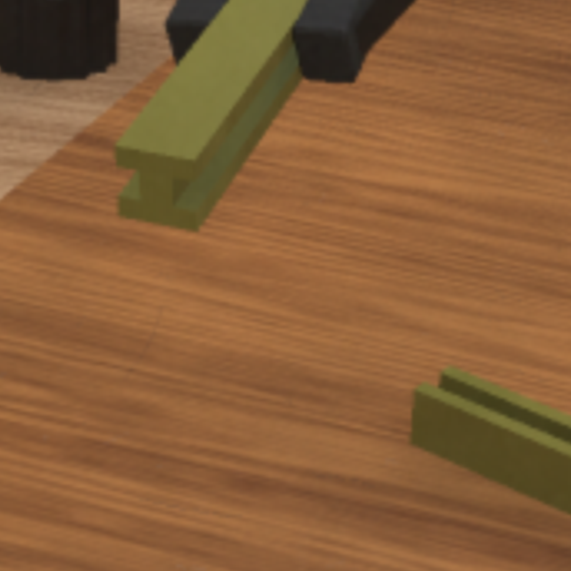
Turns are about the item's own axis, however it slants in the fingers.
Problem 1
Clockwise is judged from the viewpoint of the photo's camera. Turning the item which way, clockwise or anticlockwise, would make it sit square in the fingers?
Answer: anticlockwise

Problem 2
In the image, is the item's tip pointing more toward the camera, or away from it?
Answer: toward
